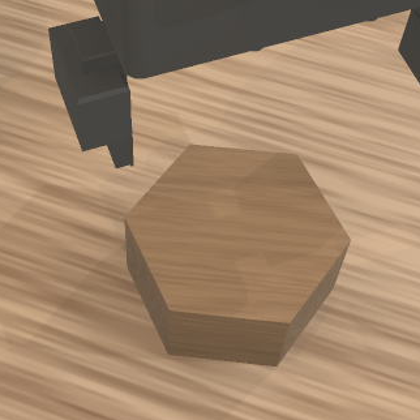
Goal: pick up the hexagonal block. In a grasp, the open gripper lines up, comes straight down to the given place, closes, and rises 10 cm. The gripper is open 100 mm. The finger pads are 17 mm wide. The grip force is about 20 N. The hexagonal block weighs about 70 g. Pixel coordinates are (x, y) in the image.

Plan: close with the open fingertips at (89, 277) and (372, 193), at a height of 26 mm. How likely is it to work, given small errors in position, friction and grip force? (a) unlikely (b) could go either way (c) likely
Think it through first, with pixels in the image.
Way in: clear.
The fingers overlap it by 8 mm from their tips.
Width at the pads: 63 mm
Once gripped, the pads press on it head-on.
Weight: about 70 g
Center of mass: (233, 254), 2 mm horizontally from the middle of where it's gripped
The pads can hold that.
Answer: c
